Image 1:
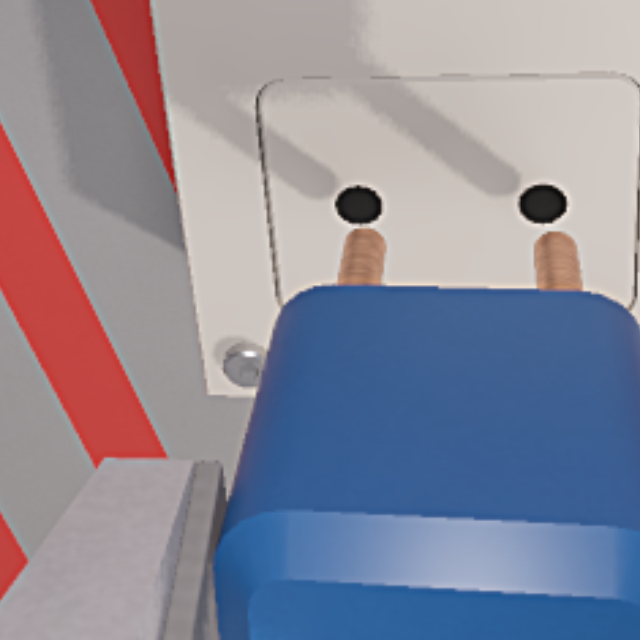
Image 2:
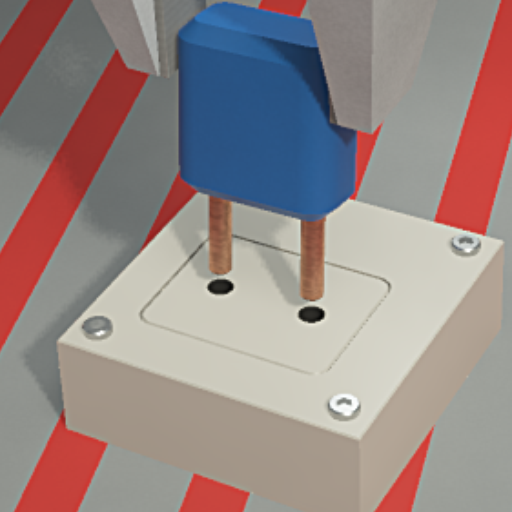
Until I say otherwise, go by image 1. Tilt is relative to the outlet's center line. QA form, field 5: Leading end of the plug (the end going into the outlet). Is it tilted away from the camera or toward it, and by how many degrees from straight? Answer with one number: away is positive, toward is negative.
8°
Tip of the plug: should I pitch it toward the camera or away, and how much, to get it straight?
Toward, 8°
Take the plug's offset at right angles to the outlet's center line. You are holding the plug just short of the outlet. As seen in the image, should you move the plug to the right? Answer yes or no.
No
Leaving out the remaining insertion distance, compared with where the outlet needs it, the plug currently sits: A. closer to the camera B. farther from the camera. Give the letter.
B
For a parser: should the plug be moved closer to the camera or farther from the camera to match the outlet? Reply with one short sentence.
It should be moved closer to the camera.
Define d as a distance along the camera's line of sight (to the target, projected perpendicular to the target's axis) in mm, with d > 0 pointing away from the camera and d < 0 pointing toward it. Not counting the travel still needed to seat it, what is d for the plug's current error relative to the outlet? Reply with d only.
1
